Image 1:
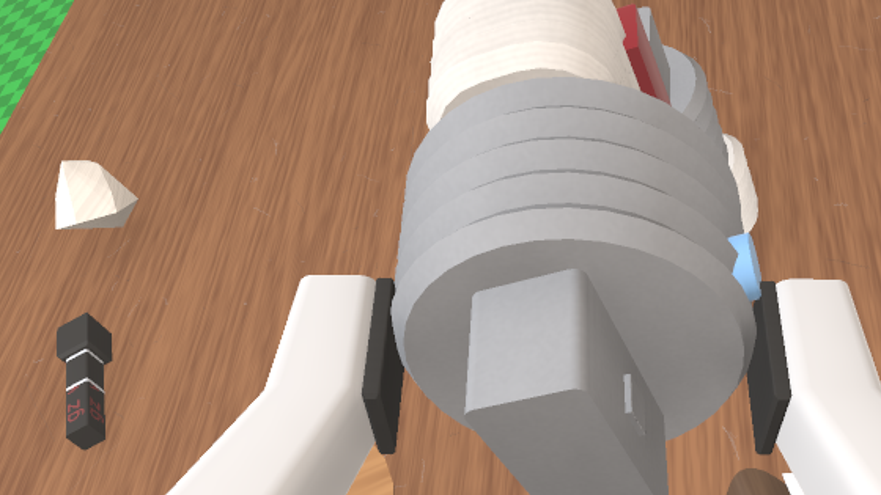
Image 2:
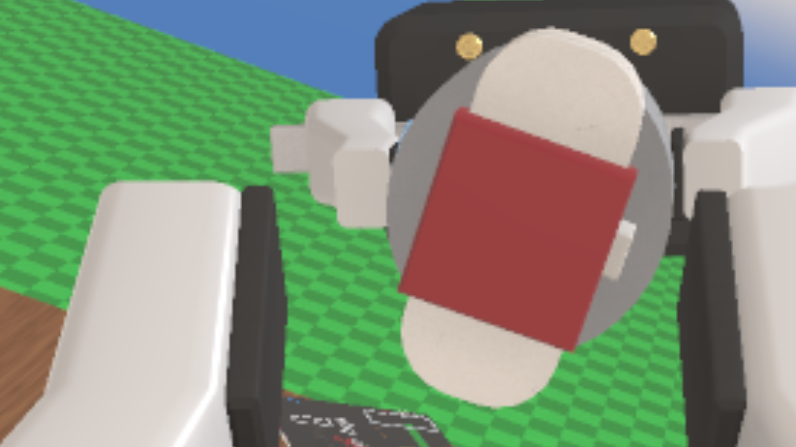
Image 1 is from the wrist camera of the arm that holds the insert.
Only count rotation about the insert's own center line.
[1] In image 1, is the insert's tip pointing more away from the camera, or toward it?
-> Away
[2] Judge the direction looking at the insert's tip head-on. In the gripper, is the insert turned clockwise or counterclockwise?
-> Clockwise
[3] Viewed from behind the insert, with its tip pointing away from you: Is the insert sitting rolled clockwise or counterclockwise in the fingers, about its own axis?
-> Counterclockwise
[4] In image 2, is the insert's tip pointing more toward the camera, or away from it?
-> Toward
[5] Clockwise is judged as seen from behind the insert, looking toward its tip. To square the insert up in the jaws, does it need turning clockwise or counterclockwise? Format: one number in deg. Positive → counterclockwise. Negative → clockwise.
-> -21
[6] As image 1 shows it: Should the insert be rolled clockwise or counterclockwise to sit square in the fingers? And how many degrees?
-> 21° clockwise
